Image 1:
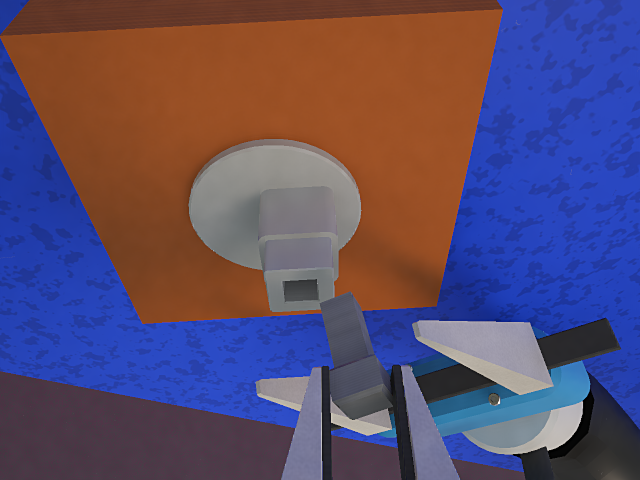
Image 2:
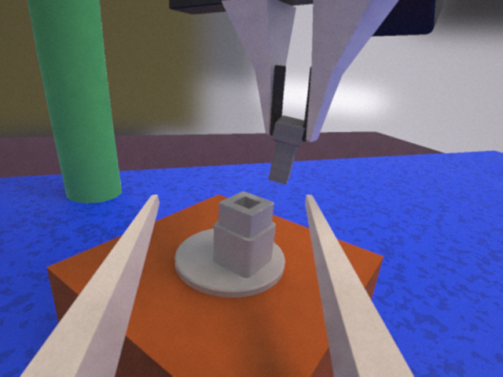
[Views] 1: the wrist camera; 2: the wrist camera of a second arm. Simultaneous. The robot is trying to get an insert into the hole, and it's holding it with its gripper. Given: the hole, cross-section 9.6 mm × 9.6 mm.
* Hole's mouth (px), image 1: x=300, y=291
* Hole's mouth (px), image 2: x=246, y=202
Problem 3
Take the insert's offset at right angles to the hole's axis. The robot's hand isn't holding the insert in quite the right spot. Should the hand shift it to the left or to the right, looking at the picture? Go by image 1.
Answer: It should shift it to the left.
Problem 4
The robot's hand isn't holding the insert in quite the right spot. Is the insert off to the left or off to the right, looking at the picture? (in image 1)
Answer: It's off to the right.
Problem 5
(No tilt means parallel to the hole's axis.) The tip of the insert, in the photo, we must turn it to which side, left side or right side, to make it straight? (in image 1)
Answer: right
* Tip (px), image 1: x=340, y=305
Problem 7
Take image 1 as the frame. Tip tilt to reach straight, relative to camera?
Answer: 2° away from the camera.
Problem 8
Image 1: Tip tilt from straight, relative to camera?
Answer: 2° toward the camera.
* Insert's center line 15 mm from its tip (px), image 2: x=286, y=148
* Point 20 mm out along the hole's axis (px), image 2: x=250, y=160
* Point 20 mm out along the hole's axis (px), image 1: x=302, y=353
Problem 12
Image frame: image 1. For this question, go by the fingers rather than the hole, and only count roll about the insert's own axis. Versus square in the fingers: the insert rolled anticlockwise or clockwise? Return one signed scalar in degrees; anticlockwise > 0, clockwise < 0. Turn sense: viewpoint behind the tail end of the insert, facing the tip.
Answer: 20
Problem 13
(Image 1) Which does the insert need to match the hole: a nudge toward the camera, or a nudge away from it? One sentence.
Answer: It needs a nudge away from the camera.
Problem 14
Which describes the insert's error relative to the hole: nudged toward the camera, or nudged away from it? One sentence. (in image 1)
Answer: It's nudged toward the camera.
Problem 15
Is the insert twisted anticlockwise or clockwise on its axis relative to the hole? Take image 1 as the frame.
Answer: Anticlockwise
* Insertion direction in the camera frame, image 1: [-0.05, -0.72, 0.69]
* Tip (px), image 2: x=278, y=178
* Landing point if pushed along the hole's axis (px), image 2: x=276, y=202
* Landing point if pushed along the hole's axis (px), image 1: x=337, y=269
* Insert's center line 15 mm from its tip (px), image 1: x=354, y=357
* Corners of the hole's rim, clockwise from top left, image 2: x=232, y=202, x=244, y=196, x=261, y=202, x=249, y=208
